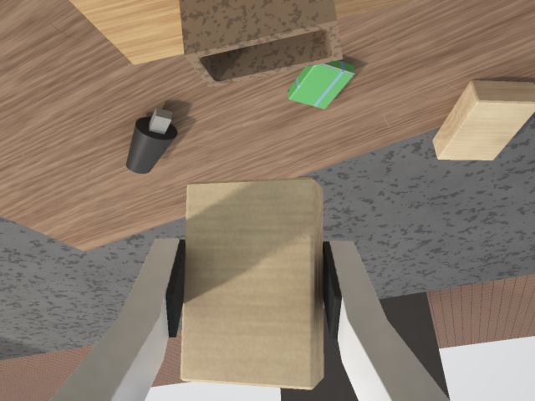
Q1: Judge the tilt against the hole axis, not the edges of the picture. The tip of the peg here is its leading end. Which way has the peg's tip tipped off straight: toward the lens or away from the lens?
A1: Toward the lens, by 4°.

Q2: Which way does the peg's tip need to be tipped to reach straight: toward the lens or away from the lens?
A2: Away from the lens, by 4°.

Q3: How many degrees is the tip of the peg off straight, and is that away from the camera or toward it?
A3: 4°, toward the camera

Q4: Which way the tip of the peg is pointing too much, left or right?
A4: It points too much to the right.

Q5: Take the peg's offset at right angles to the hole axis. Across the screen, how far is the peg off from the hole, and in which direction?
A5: 7.1 mm to the left

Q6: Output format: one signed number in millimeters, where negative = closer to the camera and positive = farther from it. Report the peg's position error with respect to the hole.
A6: 1.3
